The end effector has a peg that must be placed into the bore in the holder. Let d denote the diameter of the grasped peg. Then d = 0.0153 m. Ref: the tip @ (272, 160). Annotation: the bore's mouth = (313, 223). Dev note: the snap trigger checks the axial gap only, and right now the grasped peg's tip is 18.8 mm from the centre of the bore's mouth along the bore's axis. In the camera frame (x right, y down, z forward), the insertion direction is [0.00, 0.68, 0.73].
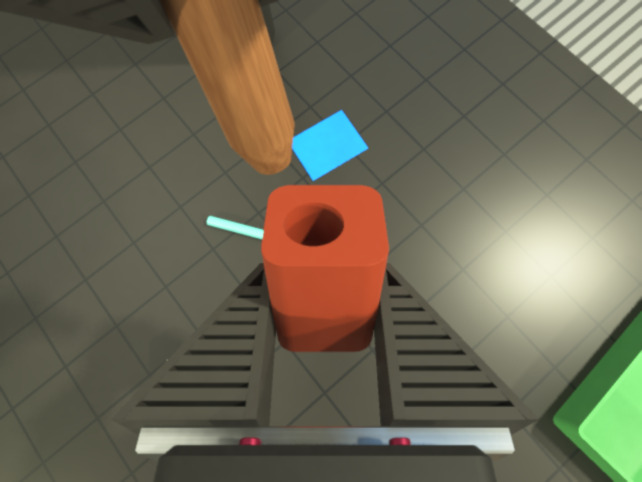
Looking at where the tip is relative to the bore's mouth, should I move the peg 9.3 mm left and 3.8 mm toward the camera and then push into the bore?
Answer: Not yet. That move goes the wrong way. Tilt the peg's back end 11° right and 5° away from the camera, pivoting on its tip. Shift the peg 9.3 mm right and 3.8 mm toward the camera. Then slide it straight in.
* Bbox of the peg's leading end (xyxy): [254, 147, 291, 174]
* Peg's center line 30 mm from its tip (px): (225, 39)
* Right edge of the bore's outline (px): (343, 221)
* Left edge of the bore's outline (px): (283, 225)
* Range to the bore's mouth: 10.6 cm
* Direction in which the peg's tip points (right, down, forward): [0.18, 0.59, 0.78]
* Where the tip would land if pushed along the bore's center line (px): (279, 215)
